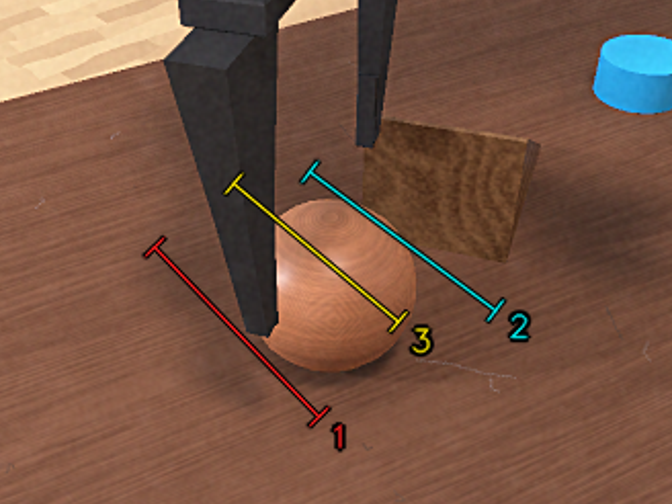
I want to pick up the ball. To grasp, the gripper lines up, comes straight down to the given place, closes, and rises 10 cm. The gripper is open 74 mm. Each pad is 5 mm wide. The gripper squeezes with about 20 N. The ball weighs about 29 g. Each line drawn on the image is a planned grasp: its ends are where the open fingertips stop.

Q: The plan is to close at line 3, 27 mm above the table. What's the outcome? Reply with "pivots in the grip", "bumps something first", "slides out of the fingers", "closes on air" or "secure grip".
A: secure grip
